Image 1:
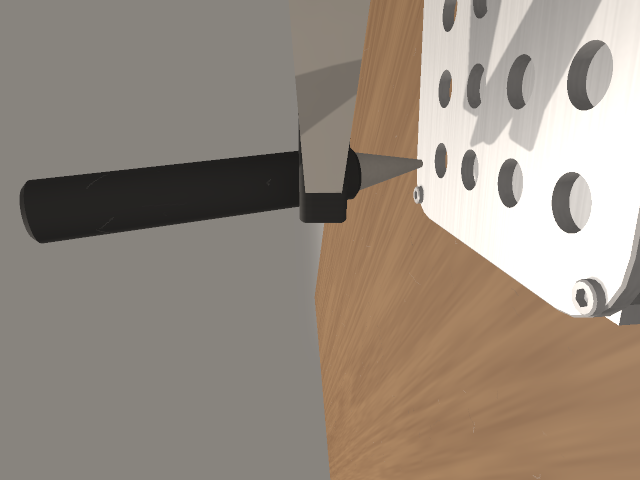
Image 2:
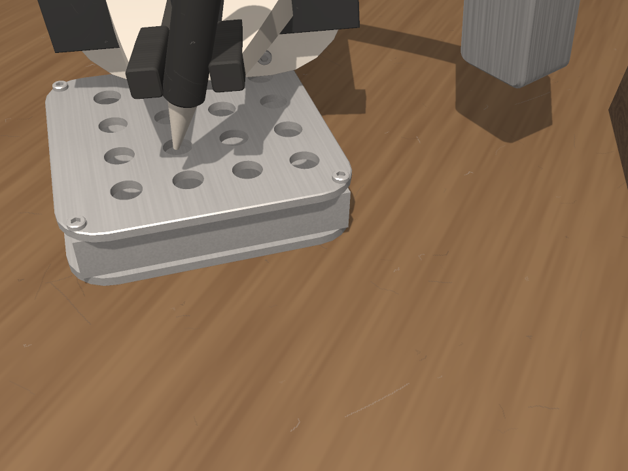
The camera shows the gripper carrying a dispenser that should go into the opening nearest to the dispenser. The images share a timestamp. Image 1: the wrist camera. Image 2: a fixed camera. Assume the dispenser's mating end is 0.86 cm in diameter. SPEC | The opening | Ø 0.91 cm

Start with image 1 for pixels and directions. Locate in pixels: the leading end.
(420, 163)
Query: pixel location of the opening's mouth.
(469, 170)
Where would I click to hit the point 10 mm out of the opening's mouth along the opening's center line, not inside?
(425, 171)
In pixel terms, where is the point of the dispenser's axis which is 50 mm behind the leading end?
(192, 192)
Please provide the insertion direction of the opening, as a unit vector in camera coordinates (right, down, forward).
[1.00, -0.04, 0.08]
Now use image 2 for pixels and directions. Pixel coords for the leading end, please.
(176, 148)
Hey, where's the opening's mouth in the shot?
(188, 179)
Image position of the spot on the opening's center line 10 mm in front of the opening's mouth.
(184, 151)
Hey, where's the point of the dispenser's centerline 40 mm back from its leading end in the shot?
(194, 16)
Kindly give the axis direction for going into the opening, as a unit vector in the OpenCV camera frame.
[-0.02, 0.75, 0.66]
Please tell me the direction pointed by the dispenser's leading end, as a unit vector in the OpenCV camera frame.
[-0.23, 0.74, 0.63]
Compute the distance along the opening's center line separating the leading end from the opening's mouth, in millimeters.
10.4 mm
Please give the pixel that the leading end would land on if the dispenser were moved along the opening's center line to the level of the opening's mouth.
(180, 177)
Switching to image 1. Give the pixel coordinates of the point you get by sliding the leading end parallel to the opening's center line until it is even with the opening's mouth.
(466, 162)
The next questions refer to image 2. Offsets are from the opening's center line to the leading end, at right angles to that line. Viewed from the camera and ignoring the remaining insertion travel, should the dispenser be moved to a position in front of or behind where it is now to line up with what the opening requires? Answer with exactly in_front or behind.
in_front
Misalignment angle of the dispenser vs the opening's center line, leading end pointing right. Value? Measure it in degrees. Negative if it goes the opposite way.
-12.2
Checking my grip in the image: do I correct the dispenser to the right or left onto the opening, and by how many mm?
Right, 2.3 mm
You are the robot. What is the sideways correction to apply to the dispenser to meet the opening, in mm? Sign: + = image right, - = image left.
+2.3 mm
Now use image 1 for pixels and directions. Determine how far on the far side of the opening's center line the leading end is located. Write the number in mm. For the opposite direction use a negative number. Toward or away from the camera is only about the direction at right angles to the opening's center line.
+1.9
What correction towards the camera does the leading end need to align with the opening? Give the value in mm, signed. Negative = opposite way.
+1.9
